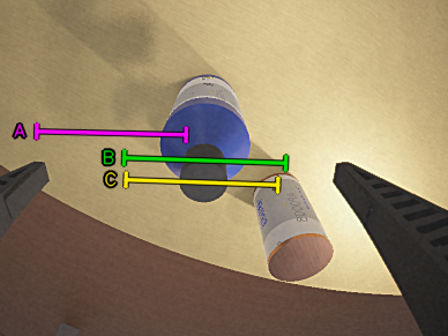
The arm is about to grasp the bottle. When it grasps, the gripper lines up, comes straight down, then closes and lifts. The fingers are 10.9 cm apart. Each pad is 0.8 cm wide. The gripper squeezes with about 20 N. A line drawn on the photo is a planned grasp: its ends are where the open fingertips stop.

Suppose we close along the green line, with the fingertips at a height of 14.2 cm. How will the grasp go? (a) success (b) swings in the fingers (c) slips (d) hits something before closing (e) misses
a
